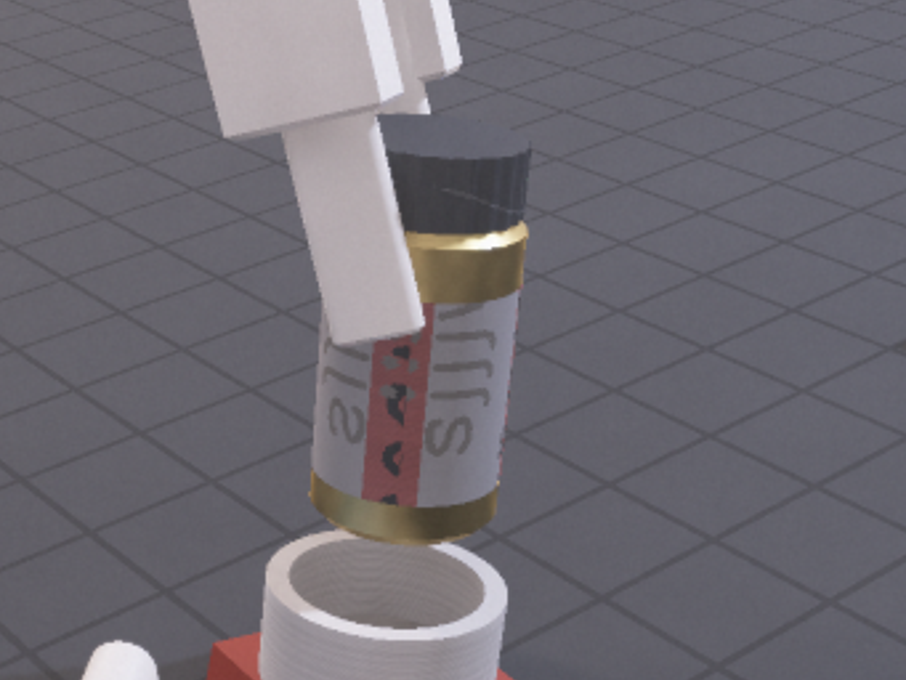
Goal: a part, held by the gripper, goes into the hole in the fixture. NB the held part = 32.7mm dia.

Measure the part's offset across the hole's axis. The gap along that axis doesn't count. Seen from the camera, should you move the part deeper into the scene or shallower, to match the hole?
Shallower

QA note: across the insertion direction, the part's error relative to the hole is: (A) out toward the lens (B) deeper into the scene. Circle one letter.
B

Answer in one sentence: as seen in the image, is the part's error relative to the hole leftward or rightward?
Its error is rightward.

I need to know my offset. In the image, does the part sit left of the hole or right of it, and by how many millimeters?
Right of it, 1.2 mm
